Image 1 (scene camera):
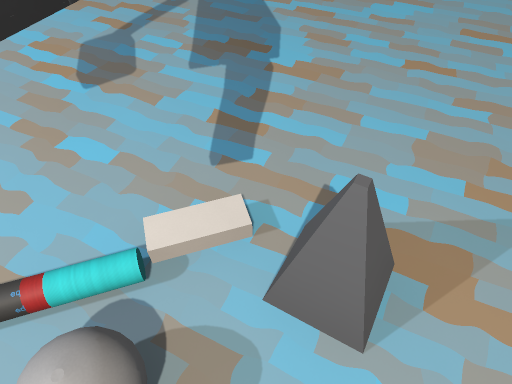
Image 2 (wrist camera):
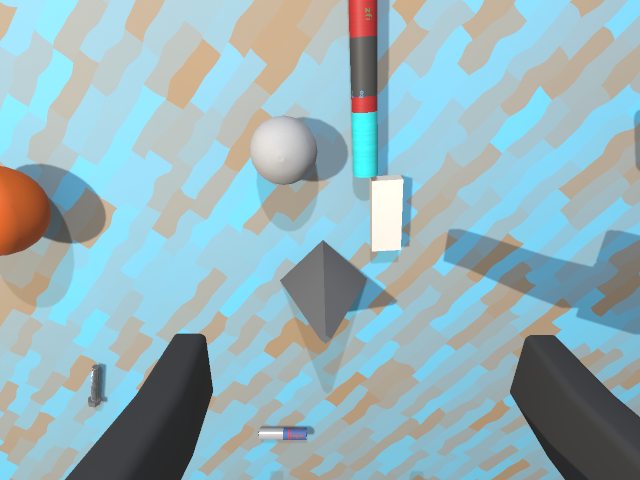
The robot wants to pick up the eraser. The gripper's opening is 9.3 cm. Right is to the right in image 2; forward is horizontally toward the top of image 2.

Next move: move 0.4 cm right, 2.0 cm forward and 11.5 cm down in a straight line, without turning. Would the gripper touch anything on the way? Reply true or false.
false
